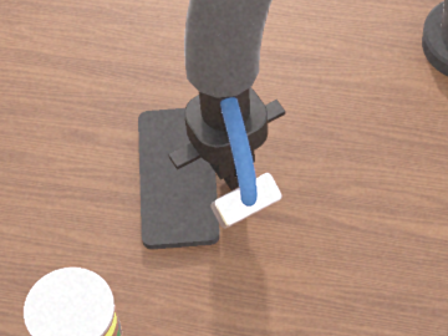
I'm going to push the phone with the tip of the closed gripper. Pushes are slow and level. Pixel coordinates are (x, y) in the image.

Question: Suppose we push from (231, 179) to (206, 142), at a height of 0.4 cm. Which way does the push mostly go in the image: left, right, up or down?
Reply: up

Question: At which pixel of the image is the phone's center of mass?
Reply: (177, 175)

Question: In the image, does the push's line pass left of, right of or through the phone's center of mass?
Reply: Right of it

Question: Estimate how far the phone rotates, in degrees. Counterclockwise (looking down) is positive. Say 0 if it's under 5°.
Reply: 11
